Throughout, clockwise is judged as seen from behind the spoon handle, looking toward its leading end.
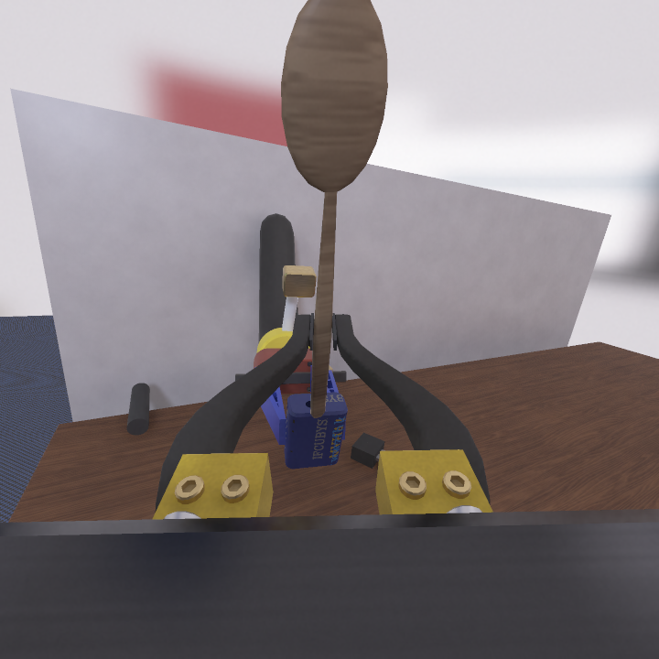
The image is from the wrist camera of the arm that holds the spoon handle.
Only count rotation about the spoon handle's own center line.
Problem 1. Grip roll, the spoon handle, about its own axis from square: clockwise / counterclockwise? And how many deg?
19 degrees counterclockwise
